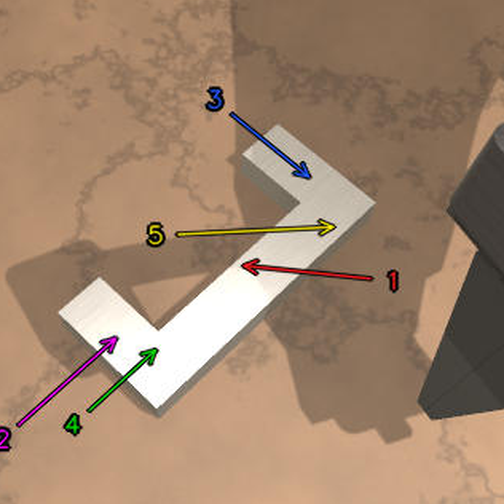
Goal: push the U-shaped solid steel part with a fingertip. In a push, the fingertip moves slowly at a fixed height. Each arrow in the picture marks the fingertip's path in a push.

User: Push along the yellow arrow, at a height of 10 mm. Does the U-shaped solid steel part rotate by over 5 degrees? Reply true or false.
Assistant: true
